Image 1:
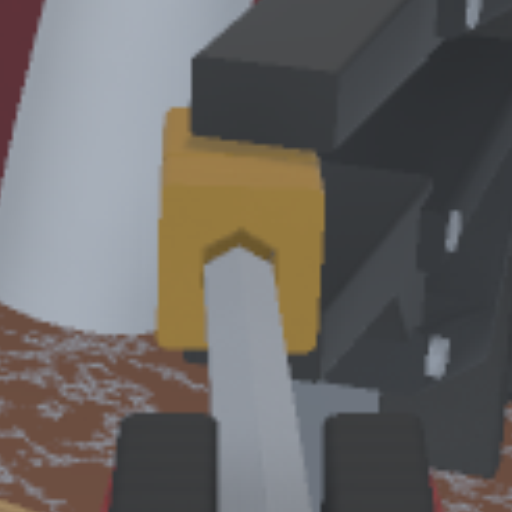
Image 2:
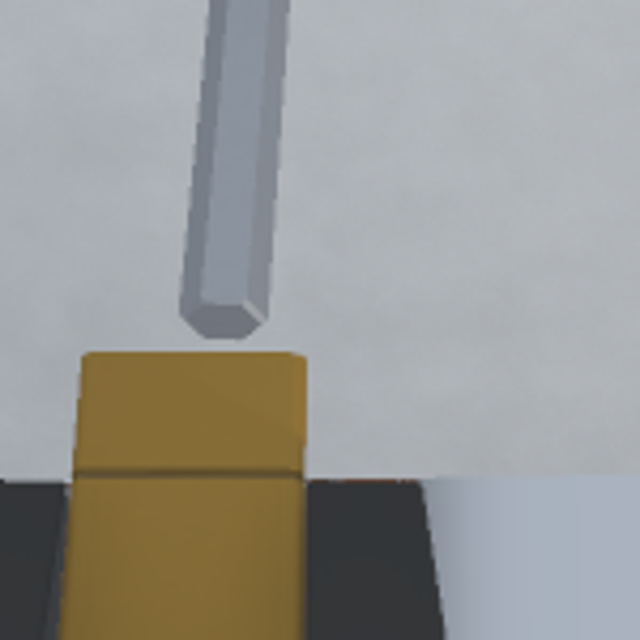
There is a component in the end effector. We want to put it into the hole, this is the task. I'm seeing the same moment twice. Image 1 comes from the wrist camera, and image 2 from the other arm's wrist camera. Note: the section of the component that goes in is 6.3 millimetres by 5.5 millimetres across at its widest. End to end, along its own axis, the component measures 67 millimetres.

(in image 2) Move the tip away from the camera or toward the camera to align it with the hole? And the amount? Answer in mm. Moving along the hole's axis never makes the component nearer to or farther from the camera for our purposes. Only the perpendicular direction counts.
Toward, 0.2 mm
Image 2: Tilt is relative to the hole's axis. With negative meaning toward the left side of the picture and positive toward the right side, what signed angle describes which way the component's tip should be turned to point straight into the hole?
+2°
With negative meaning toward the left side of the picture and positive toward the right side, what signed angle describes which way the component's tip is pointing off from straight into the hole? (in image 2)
-2°
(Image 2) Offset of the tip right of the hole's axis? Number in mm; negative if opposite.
+1.5
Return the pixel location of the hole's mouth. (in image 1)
(239, 270)
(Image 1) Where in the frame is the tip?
(238, 281)
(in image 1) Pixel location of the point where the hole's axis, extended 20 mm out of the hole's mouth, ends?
(244, 361)
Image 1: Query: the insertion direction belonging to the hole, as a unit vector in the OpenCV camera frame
[-0.03, -0.44, 0.90]
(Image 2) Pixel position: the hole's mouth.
(197, 404)
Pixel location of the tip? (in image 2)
(222, 322)
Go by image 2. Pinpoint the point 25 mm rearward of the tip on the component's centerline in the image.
(245, 46)
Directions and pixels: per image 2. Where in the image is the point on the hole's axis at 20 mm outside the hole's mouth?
(208, 168)
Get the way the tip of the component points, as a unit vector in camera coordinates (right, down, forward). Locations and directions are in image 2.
[-0.04, 0.81, -0.58]
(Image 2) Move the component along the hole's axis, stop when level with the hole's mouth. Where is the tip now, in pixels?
(219, 406)
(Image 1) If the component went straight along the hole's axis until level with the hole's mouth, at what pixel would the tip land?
(236, 253)
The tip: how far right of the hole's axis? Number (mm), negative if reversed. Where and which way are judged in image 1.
-0.2
